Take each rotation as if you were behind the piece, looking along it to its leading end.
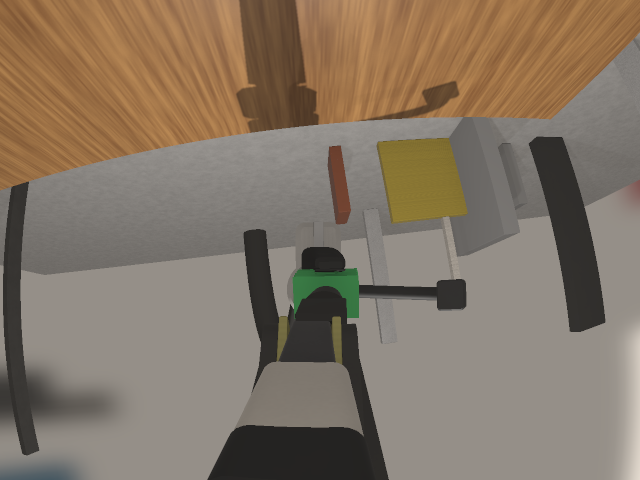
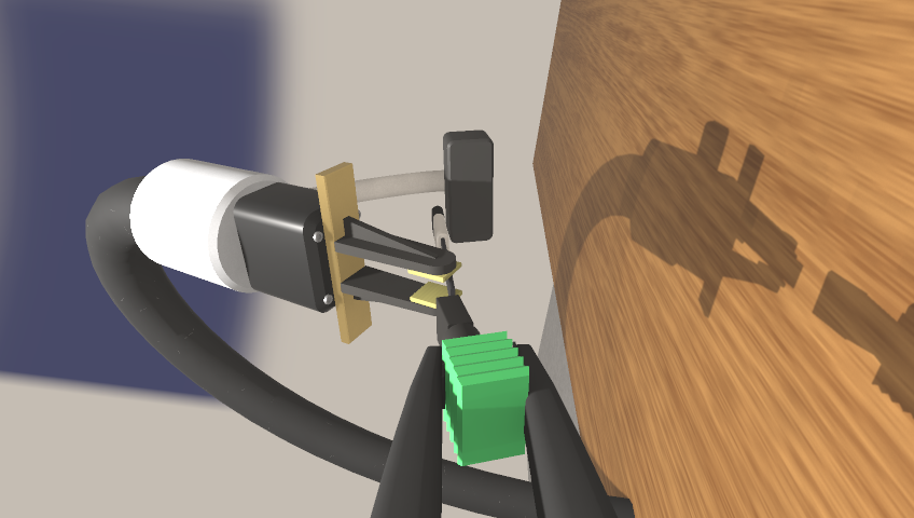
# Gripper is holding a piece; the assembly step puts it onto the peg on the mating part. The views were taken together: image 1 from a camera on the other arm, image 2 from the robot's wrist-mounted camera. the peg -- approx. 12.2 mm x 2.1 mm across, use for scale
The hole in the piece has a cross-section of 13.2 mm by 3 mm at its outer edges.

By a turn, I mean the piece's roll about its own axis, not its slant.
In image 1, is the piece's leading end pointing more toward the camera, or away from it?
Toward
